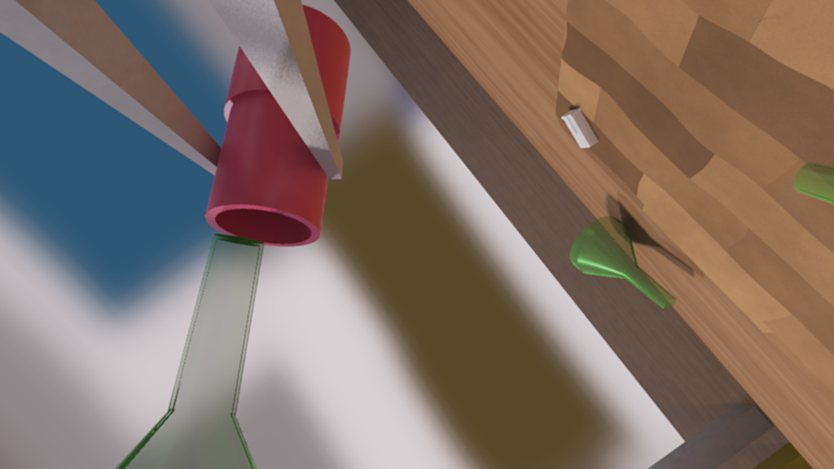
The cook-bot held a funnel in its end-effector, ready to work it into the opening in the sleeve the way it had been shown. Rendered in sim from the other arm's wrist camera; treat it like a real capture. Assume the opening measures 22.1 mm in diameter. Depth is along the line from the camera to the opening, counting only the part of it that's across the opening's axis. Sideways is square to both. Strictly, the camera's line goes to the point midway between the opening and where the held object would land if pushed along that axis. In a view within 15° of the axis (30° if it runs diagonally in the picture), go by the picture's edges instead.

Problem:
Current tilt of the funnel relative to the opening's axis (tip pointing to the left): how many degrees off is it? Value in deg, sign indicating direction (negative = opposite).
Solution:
-0.8
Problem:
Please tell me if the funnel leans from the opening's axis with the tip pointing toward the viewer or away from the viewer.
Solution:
Toward
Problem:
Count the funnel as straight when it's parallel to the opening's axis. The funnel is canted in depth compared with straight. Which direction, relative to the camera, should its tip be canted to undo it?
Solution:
Away from the camera
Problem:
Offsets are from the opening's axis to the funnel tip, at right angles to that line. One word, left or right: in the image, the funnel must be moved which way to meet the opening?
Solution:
right
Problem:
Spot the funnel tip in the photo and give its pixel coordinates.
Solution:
x=239, y=239
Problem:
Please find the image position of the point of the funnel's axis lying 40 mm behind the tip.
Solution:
x=201, y=417
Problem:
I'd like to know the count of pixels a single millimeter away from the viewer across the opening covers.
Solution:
1.4
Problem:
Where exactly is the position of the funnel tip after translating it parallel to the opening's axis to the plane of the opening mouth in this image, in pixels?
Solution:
x=242, y=225
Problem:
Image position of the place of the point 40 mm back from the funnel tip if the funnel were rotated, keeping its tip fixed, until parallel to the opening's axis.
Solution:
x=202, y=423
